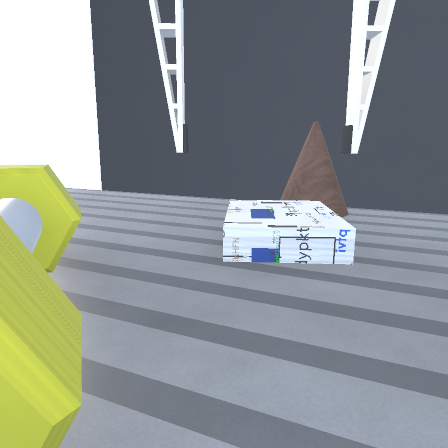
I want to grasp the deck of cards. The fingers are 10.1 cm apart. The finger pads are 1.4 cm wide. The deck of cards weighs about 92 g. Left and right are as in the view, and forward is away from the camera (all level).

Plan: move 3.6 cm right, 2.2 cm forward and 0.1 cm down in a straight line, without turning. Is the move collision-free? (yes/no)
yes
